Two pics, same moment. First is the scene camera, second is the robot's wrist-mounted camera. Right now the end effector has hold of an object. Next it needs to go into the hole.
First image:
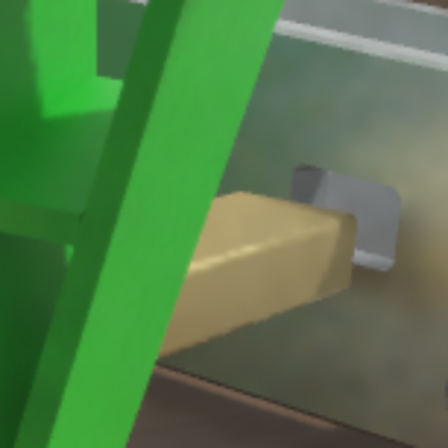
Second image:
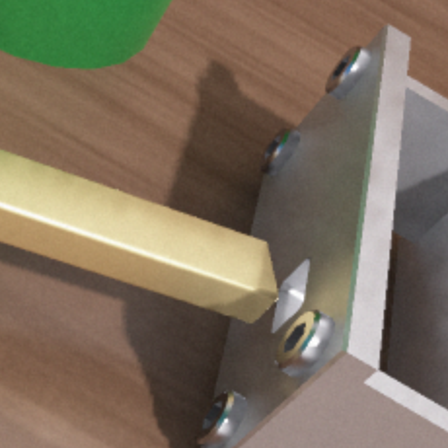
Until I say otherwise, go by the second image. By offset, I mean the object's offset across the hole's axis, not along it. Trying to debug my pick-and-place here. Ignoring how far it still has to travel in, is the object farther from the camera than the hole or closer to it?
Farther
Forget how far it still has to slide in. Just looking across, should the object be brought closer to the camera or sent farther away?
closer
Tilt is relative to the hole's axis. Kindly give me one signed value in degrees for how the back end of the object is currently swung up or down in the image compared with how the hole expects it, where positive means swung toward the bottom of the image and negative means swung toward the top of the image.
+10°
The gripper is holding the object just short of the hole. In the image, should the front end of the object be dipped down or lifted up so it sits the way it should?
down
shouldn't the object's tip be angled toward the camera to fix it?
yes
